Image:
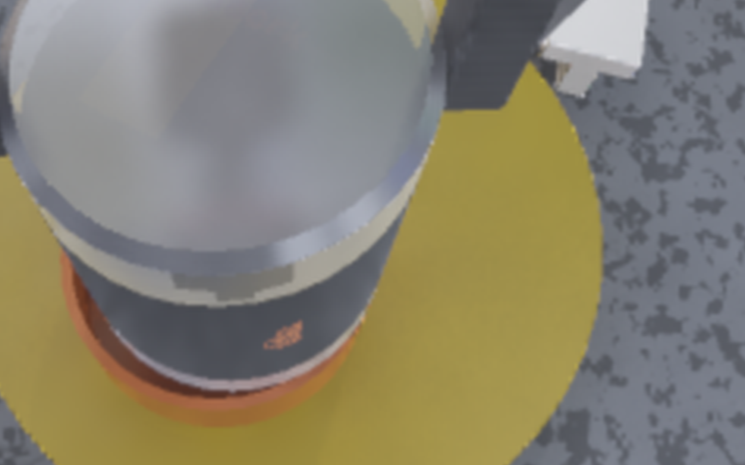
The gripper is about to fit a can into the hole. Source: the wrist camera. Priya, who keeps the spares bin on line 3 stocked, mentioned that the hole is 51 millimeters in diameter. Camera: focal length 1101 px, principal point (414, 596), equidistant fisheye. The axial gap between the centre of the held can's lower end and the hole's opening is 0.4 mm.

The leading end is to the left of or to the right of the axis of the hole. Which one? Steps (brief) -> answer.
Leading end at (235, 251), hole at (218, 253)
Gap along the axis ≈ 0.4 mm
Pushed straight in, it lands at (235, 251)
Its miss has a component of 17.7 px to the right
Scale that way ≈ 5.86 px/mm
Offset = 17.7 / 5.86 = 3.0 mm
So: Right
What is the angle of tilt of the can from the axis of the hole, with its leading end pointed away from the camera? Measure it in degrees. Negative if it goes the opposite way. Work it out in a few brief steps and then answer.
If it were straight, the can would be seen about 18° from end-on
It's seen about 17° from end-on
Its top leans 18 - 17 = 1° nearer to the camera, so its leading end points further from the camera
So: 1
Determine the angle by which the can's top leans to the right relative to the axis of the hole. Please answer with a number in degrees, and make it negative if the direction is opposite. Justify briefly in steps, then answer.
Leading end at (235, 251)
50 mm back along its center line: (225, 139)
If it were straight, that would be at (228, 135)
The difference has a component of 3.1 px to the left
At about 7.88 px/mm, that's 3.1 / 7.88 = 0.4 mm
Its top leans asin(0.4 / 50) = 0° that way
So: 0
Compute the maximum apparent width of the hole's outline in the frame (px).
296 px
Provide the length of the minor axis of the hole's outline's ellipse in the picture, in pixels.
276 px
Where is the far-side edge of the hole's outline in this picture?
(206, 120)
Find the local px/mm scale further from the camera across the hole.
5.5
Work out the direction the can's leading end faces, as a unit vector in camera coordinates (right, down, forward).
[-0.13, -0.02, 0.99]
